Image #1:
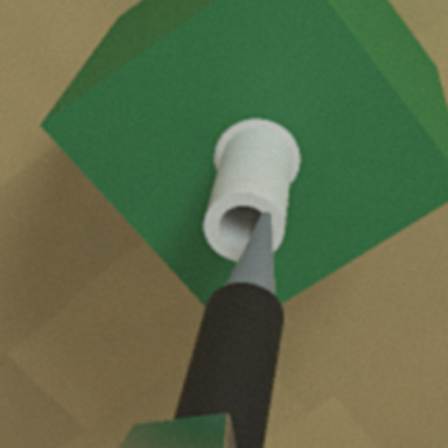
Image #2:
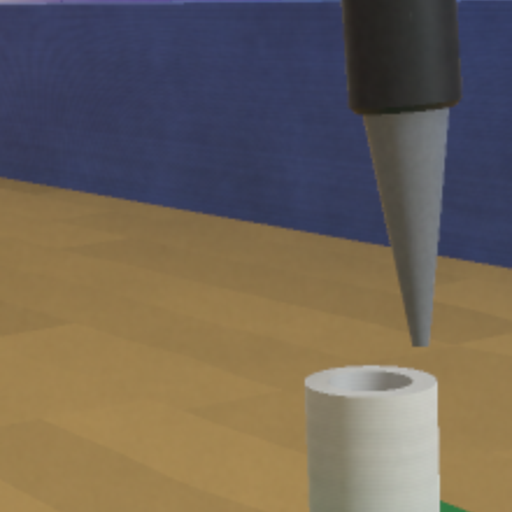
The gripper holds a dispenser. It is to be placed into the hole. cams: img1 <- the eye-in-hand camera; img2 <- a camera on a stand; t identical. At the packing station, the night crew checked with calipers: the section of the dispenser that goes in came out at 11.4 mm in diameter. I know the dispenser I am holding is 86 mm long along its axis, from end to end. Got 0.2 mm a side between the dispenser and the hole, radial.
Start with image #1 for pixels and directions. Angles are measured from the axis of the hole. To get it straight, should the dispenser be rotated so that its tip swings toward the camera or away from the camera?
Away from the camera
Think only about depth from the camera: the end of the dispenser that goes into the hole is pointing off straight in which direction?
Toward the camera
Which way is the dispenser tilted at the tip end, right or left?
Right
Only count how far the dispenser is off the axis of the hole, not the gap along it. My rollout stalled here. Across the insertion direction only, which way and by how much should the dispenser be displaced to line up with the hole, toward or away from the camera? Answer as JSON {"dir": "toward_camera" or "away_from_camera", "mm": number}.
{"dir": "away_from_camera", "mm": 7.8}
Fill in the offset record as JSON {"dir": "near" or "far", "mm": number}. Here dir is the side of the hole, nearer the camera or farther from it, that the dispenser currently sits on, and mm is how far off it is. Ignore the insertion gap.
{"dir": "near", "mm": 7.8}
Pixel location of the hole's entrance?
(244,227)
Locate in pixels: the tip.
(266,215)
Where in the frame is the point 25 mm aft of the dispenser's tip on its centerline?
(251,284)
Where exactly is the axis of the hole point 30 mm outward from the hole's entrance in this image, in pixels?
(229,306)
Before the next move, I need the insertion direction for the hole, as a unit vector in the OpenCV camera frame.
[0.00, -0.35, 0.94]
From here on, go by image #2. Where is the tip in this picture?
(420,345)
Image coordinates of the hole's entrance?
(369,381)
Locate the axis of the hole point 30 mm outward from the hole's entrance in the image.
(363,177)
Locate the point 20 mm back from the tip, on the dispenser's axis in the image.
(411,204)
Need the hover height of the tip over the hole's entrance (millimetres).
6.6 mm
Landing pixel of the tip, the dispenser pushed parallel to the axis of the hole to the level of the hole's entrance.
(421,391)
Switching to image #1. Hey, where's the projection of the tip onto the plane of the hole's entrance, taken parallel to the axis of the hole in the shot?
(268,201)
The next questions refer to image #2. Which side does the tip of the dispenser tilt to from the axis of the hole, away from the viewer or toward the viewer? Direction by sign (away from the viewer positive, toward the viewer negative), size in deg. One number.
-3
